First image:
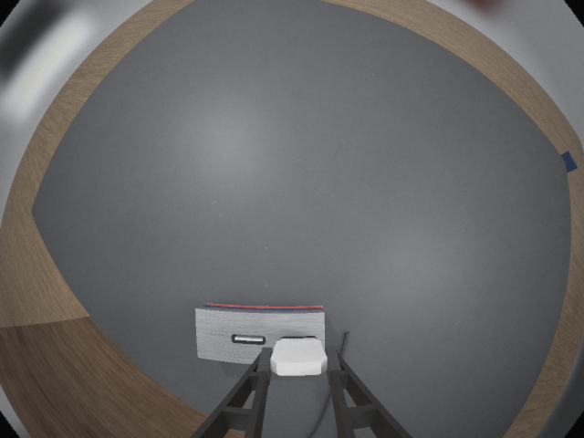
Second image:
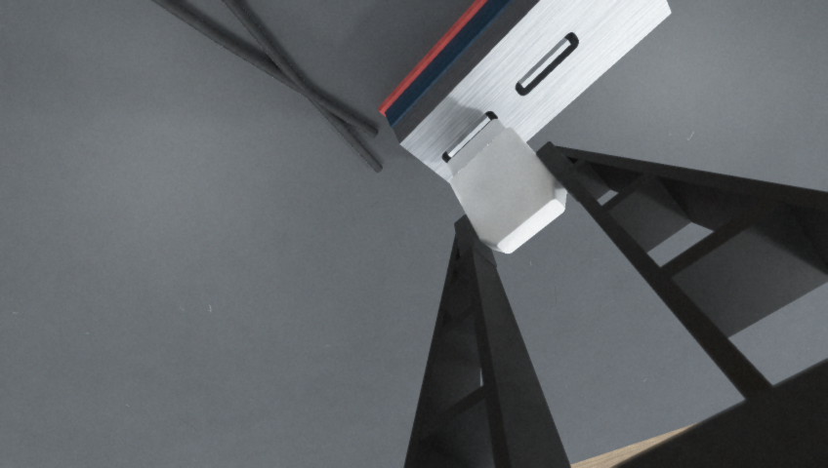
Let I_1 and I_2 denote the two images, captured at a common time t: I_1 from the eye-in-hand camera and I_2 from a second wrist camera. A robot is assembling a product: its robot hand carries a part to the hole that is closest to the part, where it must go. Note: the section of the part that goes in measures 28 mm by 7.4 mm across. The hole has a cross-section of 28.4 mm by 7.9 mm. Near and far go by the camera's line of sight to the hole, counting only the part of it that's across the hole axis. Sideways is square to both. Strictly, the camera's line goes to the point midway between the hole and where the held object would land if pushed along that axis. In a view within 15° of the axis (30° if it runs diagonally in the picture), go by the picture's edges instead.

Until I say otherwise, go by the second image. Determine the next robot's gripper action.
It's lined up and straight, so guide it straight in.
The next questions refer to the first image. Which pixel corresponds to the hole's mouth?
(298, 340)
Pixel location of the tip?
(298, 342)
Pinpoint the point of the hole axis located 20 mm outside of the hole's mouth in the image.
(298, 348)
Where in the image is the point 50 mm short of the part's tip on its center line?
(298, 367)
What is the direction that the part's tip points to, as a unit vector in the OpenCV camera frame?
[0.02, 0.27, 0.96]
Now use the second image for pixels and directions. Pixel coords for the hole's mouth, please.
(469, 138)
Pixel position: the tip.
(474, 145)
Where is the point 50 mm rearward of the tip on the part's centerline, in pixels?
(528, 224)
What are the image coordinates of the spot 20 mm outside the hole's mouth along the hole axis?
(487, 164)
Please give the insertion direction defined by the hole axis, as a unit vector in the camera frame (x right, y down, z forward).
[-0.25, -0.66, 0.71]
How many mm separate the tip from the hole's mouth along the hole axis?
6.0 mm
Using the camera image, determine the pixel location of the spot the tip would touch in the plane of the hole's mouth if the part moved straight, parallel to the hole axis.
(469, 138)
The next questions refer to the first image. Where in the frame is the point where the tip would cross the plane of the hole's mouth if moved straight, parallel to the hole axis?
(298, 340)
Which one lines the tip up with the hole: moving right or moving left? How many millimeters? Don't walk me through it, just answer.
0.0 mm
